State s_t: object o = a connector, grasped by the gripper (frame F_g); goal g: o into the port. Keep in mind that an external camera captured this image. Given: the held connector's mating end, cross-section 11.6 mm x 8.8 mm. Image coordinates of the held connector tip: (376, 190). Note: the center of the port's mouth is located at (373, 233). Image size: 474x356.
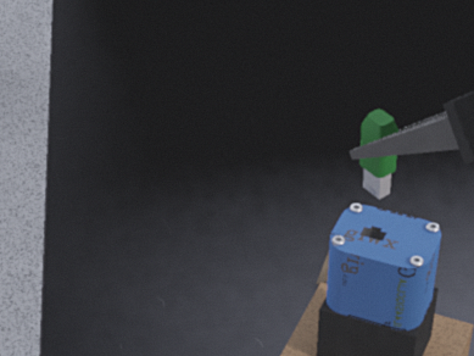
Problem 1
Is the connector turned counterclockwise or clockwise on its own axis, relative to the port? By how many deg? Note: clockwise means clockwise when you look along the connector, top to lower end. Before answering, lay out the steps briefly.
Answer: Across its lower end, its midline runs from (369, 194) to (383, 186)
Matched to the port, that would run from (373, 196) to (379, 184)
So it's rolled about 30° clockwise
Final answer: 30° clockwise
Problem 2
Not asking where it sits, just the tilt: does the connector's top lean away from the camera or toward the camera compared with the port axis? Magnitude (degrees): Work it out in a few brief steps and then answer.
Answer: If it were straight, the connector would be seen about 51° from end-on
It's seen about 47° from end-on
Its top leans 51 - 47 = 4° toward the camera, so its lower end points away from the camera
Final answer: 4° toward
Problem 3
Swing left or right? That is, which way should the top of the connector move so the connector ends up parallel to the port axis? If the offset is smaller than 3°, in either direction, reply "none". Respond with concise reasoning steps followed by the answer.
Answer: Lower end at (376, 190)
30 mm back along its center line: (379, 142)
If it were straight, that would be at (381, 139)
The difference has a component of 1.8 px left
At about 2.19 px/mm, that's 1.8 / 2.19 = 0.8 mm
Its top leans asin(0.8 / 30) = 2° that way, so its lower end points right
Final answer: none
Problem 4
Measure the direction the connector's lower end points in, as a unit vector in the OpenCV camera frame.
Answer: [0.08, 0.67, 0.74]
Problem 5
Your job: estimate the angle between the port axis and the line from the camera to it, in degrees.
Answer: 49
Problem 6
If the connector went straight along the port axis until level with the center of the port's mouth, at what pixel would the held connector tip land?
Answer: (372, 231)
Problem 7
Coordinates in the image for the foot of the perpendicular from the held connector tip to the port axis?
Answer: (377, 192)
